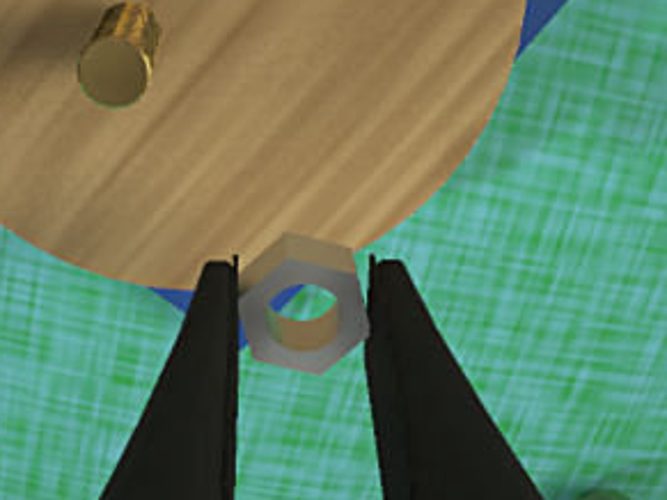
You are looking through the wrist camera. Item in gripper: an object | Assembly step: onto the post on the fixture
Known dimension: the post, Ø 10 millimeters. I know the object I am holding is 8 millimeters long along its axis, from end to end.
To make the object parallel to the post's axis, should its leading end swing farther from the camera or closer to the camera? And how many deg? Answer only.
closer, 2°
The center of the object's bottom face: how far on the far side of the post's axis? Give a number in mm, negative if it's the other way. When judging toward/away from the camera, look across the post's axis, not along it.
29.2
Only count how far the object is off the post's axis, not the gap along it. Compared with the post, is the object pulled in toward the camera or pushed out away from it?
Pushed out
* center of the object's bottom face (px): [301, 289]
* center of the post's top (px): [113, 74]
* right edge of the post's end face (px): [150, 75]
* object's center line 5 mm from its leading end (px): [303, 306]
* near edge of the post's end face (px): [114, 38]
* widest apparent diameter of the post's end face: 74 px
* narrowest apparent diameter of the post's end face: 70 px
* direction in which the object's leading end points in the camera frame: [0.00, -0.22, 0.98]
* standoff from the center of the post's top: 1.9 mm
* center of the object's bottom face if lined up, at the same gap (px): [111, 78]
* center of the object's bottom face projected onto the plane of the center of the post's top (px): [300, 282]
